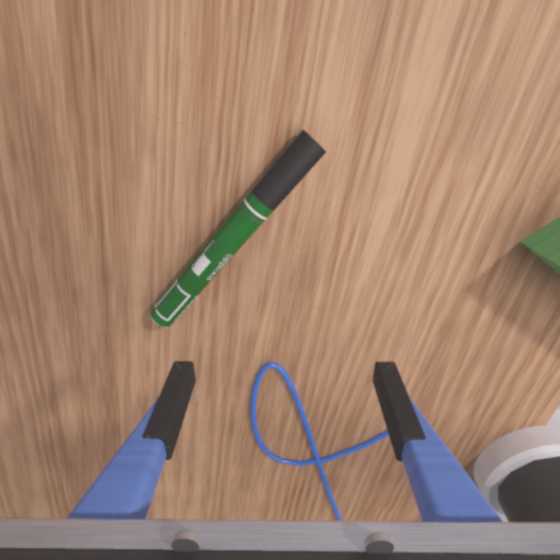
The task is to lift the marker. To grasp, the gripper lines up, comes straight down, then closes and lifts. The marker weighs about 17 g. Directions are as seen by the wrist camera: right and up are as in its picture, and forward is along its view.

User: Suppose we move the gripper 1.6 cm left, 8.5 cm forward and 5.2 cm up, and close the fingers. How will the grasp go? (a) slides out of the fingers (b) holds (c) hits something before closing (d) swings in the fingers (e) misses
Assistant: a

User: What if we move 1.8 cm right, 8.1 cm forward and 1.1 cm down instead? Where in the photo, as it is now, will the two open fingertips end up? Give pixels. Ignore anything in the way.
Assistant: [261, 354] and [367, 354]

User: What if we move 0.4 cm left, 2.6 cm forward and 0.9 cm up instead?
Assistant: [201, 332] and [347, 332]

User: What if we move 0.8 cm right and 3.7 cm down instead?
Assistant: [219, 482] and [397, 483]

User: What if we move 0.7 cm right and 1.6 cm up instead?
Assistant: [216, 322] and [395, 322]
